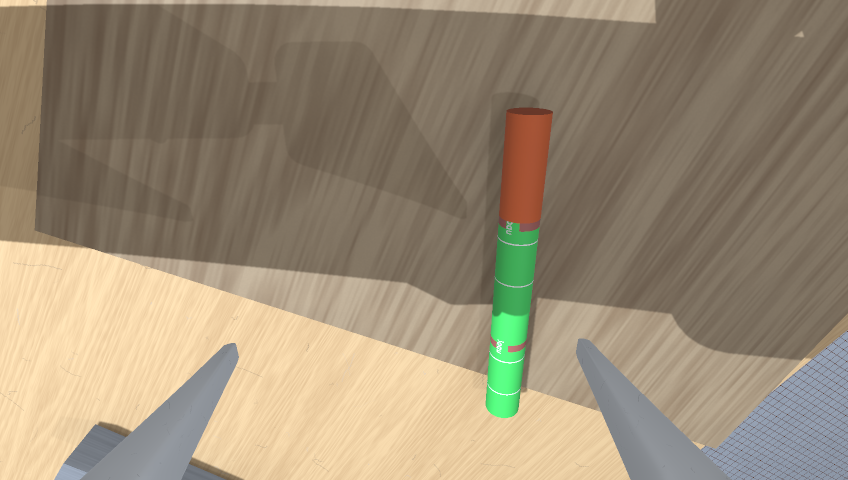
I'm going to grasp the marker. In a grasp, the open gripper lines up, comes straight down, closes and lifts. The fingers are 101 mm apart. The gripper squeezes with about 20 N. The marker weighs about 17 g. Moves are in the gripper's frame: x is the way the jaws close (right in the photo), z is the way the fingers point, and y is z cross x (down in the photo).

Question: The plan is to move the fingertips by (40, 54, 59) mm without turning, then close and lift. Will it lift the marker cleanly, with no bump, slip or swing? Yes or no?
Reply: Yes

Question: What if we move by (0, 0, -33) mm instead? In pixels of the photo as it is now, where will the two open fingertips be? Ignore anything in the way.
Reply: (184, 445) and (623, 438)

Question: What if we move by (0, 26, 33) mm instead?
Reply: (280, 349) and (540, 346)

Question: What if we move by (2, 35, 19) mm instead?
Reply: (280, 391) and (553, 387)

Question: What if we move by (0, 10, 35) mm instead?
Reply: (275, 312) and (543, 309)

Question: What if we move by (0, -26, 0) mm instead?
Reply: (219, 273) and (590, 269)

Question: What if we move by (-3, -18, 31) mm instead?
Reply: (250, 249) and (545, 246)

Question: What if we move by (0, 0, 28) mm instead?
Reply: (266, 298) and (551, 295)
